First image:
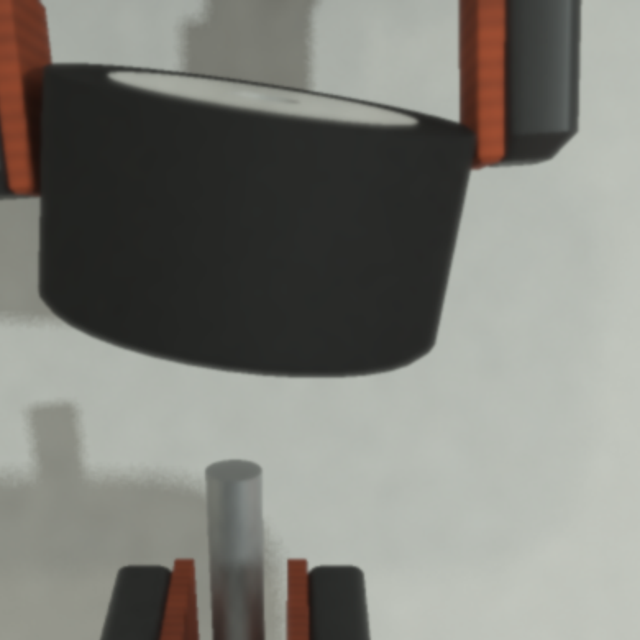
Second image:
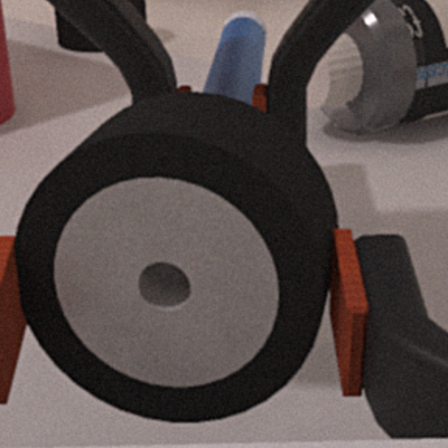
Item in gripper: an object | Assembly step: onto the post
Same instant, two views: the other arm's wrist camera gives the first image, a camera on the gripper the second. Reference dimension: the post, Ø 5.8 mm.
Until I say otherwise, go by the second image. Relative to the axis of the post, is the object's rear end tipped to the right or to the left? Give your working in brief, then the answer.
Leading end at (199, 227)
10 mm back along its center line: (182, 255)
If it were straight, that would be at (193, 255)
The difference has a component of 10.4 px to the left
At about 7.88 px/mm, that's 10.4 / 7.88 = 1.3 mm
Its rear end leans asin(1.3 / 10) = 7° that way, so its leading end points to the right
Answer: left
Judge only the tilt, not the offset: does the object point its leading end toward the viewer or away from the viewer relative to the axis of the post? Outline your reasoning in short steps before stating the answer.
If it were straight, the object would be seen about 22° from end-on
It's seen about 25° from end-on
Its rear end leans 25 - 22 = 3° away from the viewer, so its leading end points toward the viewer
Answer: toward
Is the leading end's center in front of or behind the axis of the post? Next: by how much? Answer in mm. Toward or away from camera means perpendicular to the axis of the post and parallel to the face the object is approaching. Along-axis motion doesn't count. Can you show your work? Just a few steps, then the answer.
The second image: leading end at (199, 227), post at (213, 176)
The first image: leading end at (239, 315), post at (233, 470)
Let g be the gap along the axis, d the offset away from the second image's camera, and s the offset to the right in the second image
s ≈ -0.4 mm
In the second image it looks 7.1 mm out along the axis: 0.32 g + 0.95 d = 7.1
In the first image it looks 14.9 mm out along the axis: 0.92 g + 0.37 d + 0.12 s = 14.9
Solving: g = 15.3 mm, d = 2.3 mm
Answer: 2.3 mm behind
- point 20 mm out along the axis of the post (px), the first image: (227, 270)
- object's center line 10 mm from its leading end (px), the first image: (252, 208)
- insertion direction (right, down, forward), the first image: [0.00, 0.87, 0.49]
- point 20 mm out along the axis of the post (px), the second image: (203, 224)
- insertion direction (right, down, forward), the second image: [0.05, -0.39, 0.92]
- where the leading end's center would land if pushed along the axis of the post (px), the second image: (208, 190)
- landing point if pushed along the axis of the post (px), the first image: (243, 462)
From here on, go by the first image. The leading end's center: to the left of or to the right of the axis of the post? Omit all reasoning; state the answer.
right
